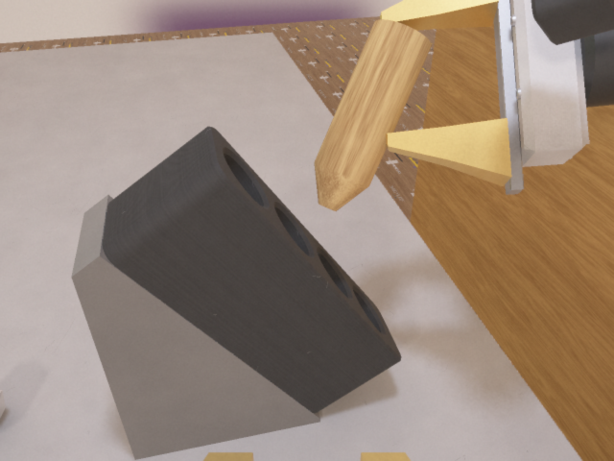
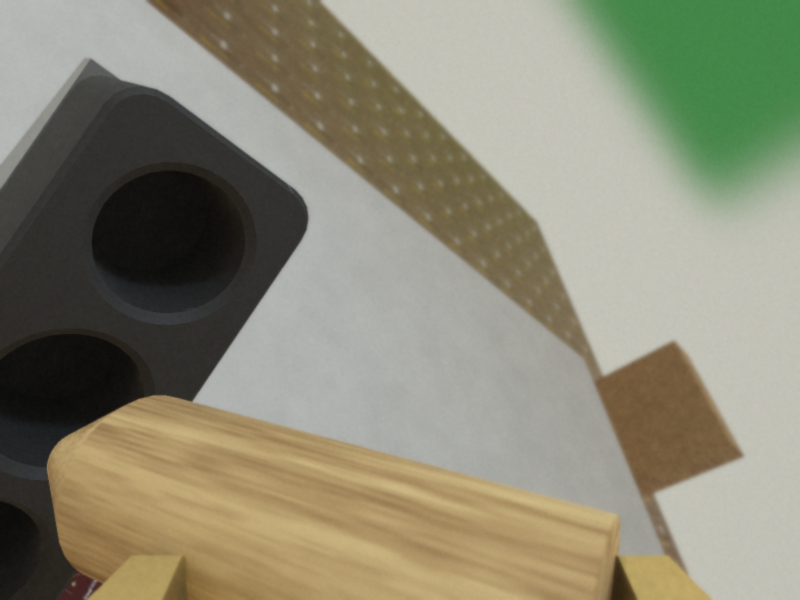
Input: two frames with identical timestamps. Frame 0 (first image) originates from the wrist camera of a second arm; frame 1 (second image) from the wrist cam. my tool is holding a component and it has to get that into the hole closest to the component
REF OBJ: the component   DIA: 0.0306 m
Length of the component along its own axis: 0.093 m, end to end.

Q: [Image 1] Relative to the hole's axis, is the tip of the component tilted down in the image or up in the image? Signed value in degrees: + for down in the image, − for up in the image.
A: 31
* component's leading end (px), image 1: [327, 207]
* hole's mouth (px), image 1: [294, 229]
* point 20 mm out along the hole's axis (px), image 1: [326, 207]
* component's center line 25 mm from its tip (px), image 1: [346, 162]
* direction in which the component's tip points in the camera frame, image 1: [-0.40, 0.91, 0.09]
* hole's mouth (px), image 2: [66, 406]
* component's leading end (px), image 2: [73, 459]
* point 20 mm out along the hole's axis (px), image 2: [75, 457]
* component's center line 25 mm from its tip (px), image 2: [170, 495]
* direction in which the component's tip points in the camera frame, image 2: [-0.89, -0.12, 0.45]
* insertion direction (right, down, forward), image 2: [-0.52, -0.33, 0.79]
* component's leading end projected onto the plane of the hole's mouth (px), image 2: [64, 407]
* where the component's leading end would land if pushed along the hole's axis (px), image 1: [294, 230]

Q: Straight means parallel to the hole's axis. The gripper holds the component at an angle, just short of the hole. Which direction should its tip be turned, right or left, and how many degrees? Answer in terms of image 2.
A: Right, 31 degrees

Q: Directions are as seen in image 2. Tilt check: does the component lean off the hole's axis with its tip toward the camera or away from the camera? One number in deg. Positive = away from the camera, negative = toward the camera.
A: 6

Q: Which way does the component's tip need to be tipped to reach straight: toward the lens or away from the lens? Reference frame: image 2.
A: Toward the lens, by 6°.
